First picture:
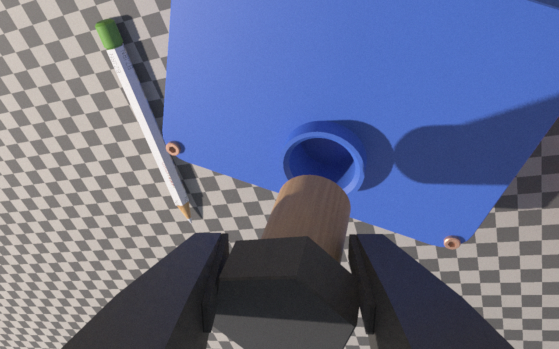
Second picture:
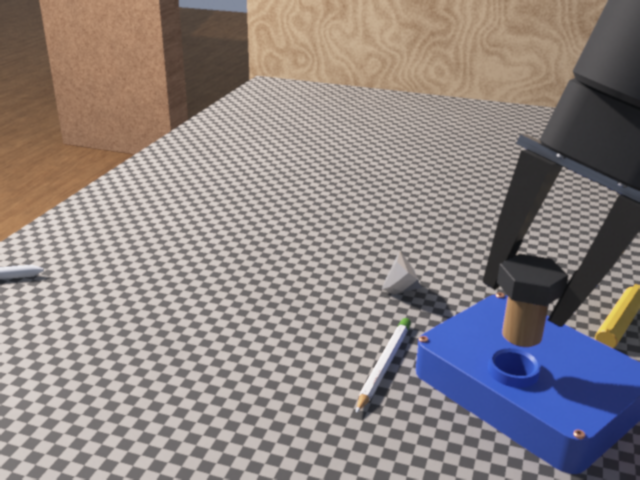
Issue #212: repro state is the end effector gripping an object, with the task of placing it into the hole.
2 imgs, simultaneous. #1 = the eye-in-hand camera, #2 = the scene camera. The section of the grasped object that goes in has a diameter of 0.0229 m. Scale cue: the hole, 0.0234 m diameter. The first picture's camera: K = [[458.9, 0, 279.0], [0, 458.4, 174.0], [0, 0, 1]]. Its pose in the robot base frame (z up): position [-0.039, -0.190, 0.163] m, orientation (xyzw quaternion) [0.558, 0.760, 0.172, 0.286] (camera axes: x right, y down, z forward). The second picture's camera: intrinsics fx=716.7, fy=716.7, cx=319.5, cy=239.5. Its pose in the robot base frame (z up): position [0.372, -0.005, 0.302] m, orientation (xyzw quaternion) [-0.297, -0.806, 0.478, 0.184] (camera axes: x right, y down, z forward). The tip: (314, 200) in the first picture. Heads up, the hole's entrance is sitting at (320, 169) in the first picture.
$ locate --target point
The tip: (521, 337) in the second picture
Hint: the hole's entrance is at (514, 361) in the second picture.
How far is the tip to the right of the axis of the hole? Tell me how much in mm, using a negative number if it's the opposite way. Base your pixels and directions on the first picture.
1.1
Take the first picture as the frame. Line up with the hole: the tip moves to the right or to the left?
left
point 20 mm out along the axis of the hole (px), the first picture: (309, 206)
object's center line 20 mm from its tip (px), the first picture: (301, 245)
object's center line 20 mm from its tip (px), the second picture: (526, 309)
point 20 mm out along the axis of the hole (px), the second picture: (519, 334)
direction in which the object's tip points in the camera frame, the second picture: [-0.01, 0.88, 0.48]
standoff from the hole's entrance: 17.9 mm
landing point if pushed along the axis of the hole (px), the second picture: (517, 362)
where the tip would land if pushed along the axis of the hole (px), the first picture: (324, 168)
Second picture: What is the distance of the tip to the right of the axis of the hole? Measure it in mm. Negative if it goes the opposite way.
1.4
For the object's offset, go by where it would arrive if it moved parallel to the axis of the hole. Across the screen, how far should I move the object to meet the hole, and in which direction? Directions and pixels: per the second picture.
1.4 mm to the left
